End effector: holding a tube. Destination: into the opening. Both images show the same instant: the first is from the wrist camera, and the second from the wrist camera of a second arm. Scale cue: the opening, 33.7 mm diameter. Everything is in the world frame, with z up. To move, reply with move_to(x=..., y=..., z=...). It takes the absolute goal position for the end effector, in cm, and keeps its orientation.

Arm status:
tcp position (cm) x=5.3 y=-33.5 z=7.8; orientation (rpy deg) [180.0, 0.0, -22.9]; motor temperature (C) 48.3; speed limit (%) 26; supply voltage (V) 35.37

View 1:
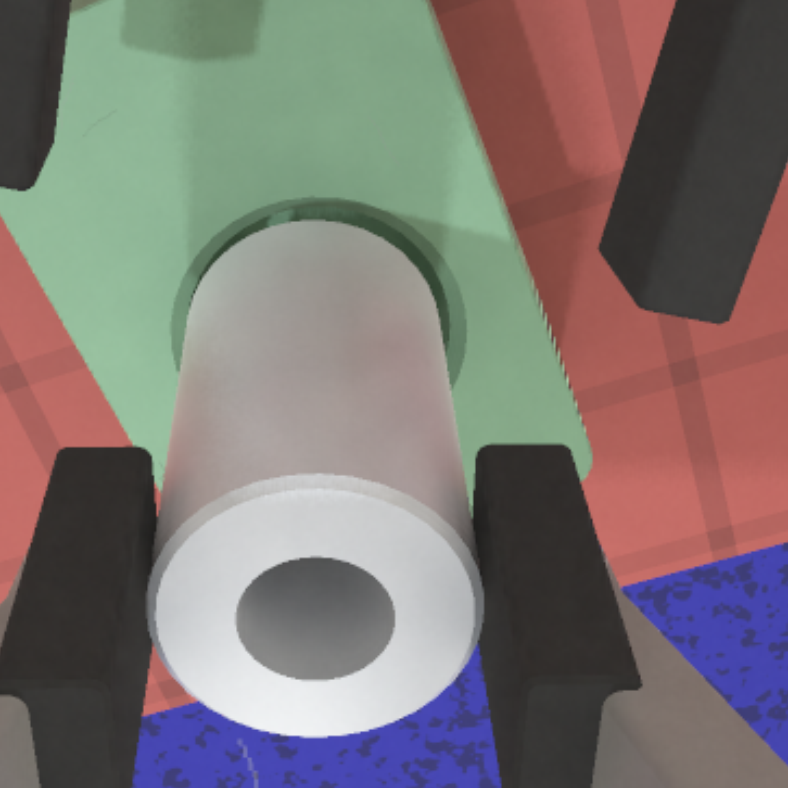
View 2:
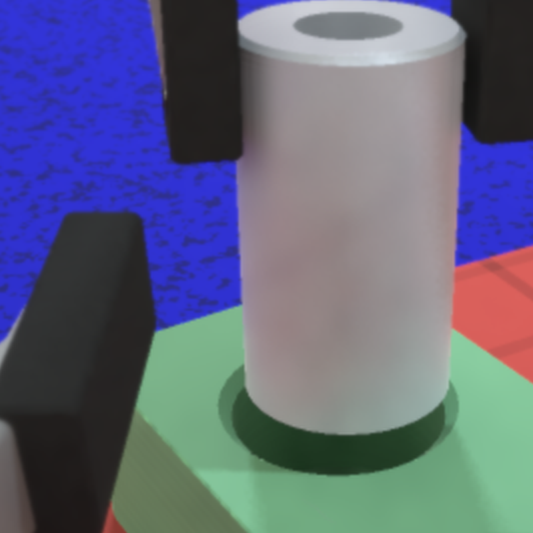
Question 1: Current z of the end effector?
7.8

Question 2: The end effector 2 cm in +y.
move_to(x=5.3, y=-31.5, z=7.8)

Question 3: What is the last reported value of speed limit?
26%

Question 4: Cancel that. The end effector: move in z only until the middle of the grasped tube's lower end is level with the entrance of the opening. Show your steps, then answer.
Now at x=5.3 y=-33.5 z=7.8
Move by x=0.0 y=0.0 z=-0.6
x: 5.3 + 0.0 = 5.3
y: -33.5 + 0.0 = -33.5
z: 7.8 - 0.6 = 7.2
So: move_to(x=5.3, y=-33.5, z=7.2)
